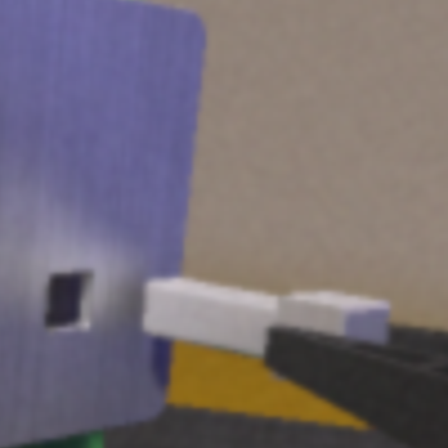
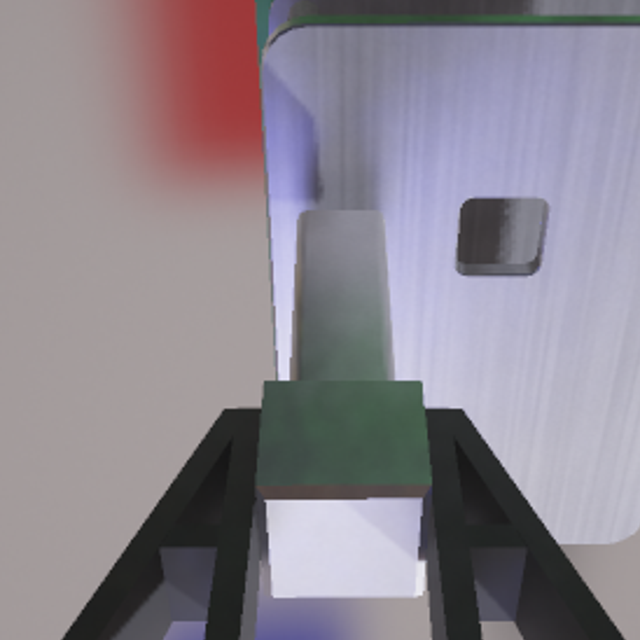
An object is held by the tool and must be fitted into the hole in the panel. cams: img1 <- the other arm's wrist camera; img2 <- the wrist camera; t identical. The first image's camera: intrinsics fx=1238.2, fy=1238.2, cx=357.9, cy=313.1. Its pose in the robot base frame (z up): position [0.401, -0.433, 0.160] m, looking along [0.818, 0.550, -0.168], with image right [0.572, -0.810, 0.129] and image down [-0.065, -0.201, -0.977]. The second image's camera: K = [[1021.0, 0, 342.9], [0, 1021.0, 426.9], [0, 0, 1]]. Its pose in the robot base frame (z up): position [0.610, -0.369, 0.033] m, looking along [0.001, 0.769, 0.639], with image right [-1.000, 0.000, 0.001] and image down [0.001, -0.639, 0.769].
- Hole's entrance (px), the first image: (70, 301)
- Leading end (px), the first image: (163, 305)
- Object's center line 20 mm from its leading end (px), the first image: (228, 318)
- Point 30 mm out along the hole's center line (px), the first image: (170, 329)
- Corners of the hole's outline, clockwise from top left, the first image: (50, 273), (94, 271), (89, 327), (44, 332)
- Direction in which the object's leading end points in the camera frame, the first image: [-0.81, -0.15, 0.56]
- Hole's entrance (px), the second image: (501, 237)
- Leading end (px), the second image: (341, 246)
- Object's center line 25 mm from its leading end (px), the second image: (342, 354)
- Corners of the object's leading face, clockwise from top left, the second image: (296, 209), (385, 208), (382, 282), (299, 282)
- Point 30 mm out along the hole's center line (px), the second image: (529, 354)
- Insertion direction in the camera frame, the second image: [0.00, -0.64, 0.77]
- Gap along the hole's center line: 5.1 mm
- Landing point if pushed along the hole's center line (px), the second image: (341, 229)
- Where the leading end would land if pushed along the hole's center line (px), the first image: (147, 301)
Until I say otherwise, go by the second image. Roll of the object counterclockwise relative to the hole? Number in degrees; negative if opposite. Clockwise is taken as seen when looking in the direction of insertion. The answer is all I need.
0
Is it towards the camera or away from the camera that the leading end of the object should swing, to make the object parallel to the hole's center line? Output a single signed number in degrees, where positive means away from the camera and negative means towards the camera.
+3
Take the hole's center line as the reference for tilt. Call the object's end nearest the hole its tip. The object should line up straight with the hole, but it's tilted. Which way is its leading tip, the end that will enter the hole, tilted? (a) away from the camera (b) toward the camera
b
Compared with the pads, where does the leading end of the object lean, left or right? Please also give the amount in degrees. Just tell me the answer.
0 degrees
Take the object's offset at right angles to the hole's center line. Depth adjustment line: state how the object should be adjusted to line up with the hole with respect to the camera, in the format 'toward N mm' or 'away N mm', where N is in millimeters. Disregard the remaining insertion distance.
away 5.0 mm
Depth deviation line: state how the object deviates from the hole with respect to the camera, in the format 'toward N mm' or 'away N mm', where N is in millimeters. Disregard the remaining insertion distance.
toward 5.0 mm
